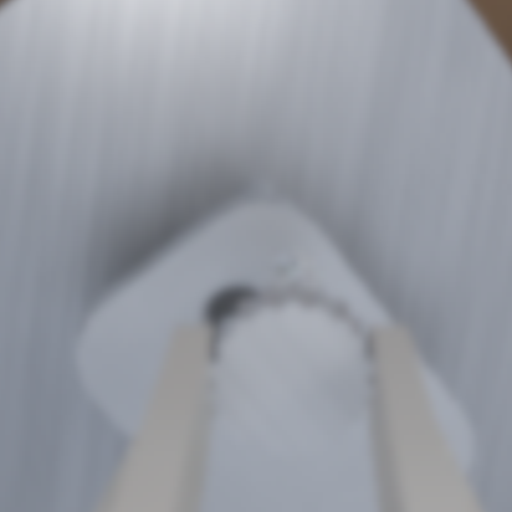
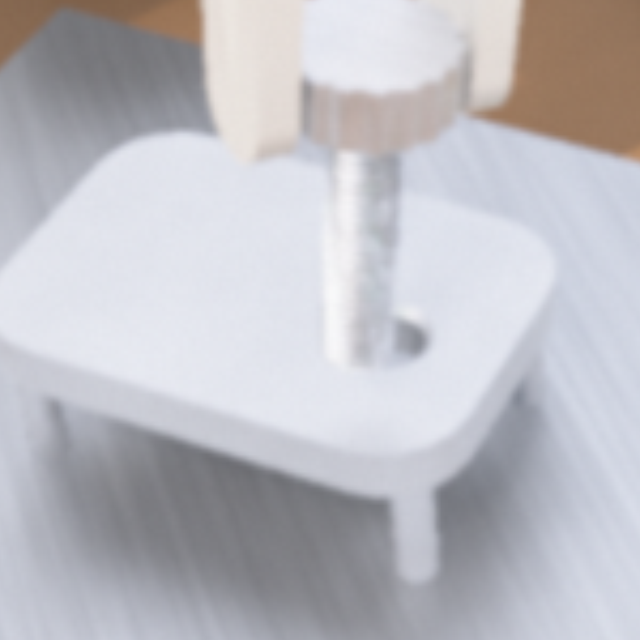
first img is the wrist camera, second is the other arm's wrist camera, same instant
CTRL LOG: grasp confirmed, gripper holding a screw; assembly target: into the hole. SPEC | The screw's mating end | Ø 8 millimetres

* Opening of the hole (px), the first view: [236, 317]
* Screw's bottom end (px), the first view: [293, 275]
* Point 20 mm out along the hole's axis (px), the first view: [246, 364]
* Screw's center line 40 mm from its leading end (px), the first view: [291, 380]
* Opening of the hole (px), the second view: [386, 336]
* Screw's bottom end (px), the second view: [357, 350]
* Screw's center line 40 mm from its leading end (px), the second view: [368, 42]
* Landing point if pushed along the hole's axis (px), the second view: [362, 409]
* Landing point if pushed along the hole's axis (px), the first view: [286, 257]

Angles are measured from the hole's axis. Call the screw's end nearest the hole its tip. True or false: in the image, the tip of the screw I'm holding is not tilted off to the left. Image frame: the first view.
True

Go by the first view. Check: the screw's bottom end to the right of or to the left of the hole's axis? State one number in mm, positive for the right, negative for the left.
9.8

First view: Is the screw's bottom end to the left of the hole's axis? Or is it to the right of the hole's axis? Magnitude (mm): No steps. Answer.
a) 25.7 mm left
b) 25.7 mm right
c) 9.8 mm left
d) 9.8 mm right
d

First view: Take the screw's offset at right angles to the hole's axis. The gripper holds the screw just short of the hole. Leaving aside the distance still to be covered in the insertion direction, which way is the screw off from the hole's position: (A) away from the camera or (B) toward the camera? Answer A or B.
B

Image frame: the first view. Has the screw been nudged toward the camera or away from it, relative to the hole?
Toward it

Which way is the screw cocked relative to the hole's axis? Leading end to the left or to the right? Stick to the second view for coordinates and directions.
Left

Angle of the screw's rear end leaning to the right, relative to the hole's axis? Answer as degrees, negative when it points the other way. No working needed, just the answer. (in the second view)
5.9

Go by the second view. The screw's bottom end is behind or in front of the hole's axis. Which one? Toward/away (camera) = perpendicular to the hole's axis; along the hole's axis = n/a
In front

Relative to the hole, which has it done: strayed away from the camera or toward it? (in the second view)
toward
